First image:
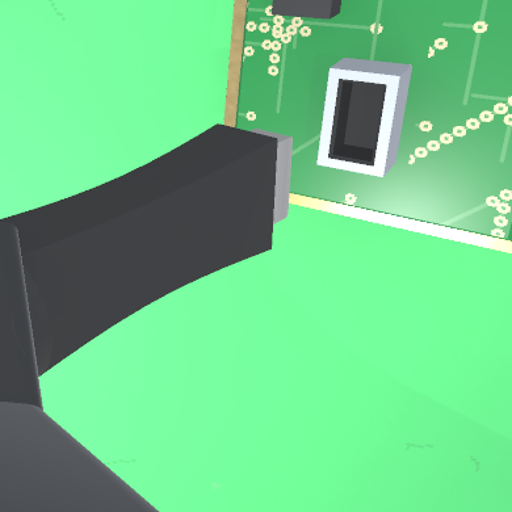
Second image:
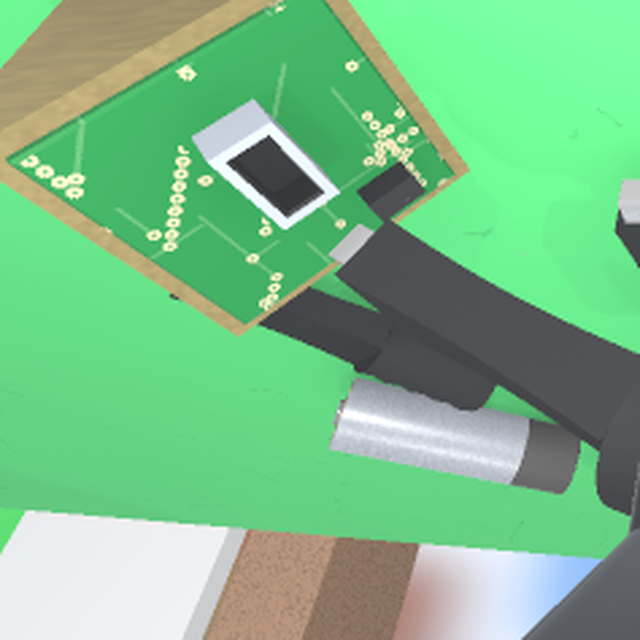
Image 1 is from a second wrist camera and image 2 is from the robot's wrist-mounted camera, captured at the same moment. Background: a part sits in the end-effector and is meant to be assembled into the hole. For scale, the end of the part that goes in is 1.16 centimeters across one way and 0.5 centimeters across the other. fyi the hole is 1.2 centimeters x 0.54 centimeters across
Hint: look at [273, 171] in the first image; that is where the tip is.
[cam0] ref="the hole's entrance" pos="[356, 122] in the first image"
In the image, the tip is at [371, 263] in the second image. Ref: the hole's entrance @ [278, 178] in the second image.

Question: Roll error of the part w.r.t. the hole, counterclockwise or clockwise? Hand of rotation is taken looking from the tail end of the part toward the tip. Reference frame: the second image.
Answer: counterclockwise
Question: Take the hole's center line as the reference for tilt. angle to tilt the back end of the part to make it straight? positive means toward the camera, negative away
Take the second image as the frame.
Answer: -5°
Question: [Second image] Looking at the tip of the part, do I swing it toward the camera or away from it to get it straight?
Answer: Toward
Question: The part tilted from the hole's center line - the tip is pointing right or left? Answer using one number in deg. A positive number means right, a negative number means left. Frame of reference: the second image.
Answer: -14
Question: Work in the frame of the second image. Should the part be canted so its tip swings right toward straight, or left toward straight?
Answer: Right
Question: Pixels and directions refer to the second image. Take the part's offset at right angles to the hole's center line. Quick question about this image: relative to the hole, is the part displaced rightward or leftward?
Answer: It's displaced rightward.
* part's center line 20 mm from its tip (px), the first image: [172, 221]
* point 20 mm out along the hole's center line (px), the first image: [311, 163]
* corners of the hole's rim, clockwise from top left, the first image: [342, 82], [382, 87], [370, 162], [331, 155]
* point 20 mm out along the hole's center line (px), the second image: [332, 254]
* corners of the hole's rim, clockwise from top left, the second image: [231, 162], [267, 139], [321, 192], [288, 214]
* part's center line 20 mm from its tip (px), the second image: [473, 323]
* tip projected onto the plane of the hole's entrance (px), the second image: [297, 165]
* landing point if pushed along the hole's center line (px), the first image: [334, 119]
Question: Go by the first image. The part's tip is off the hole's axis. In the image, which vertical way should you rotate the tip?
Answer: Down
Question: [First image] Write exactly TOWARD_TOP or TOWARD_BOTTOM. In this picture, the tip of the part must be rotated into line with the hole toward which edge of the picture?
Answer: TOWARD_BOTTOM
